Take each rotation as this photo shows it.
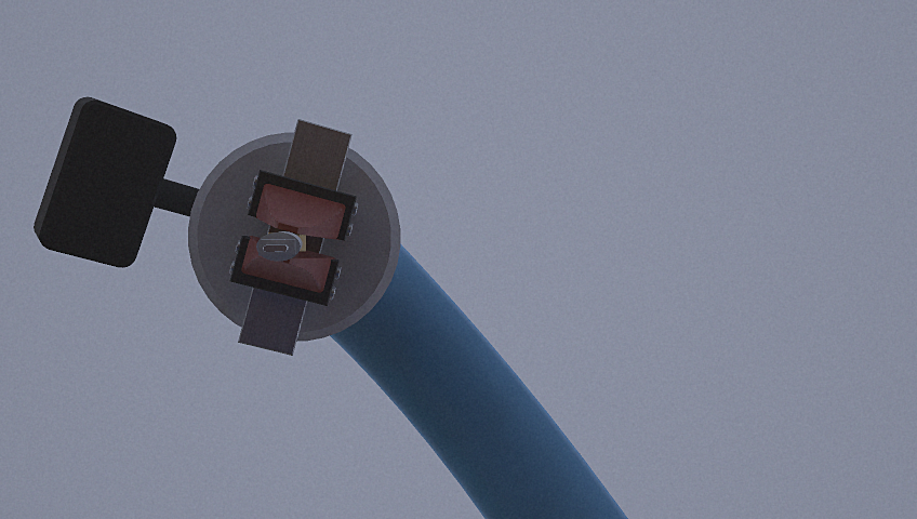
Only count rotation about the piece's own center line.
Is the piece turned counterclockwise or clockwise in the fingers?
counterclockwise
